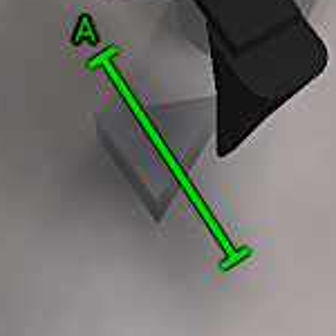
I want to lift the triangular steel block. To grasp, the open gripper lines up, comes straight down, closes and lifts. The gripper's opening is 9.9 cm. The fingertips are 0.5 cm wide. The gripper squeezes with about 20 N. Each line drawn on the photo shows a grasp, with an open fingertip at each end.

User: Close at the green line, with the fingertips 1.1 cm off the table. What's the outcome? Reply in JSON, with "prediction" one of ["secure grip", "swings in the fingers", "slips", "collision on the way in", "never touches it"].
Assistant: {"prediction": "secure grip"}
